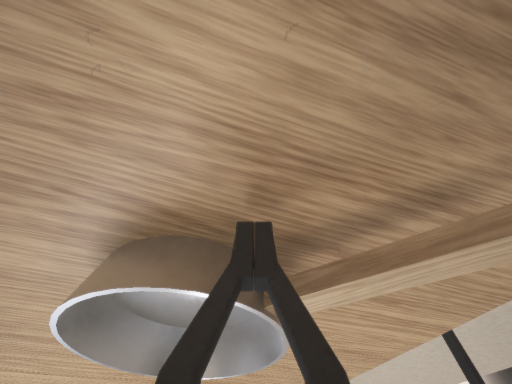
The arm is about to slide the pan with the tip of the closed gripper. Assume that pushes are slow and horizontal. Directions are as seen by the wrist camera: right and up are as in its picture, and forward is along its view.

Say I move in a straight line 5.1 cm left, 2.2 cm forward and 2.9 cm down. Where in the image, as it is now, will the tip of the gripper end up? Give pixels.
(173, 268)

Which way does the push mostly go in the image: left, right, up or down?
left

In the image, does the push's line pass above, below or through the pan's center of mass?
Above it

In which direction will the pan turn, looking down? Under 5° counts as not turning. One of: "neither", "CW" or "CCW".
CCW

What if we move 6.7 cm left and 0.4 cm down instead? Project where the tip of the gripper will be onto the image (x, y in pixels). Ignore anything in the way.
(129, 235)
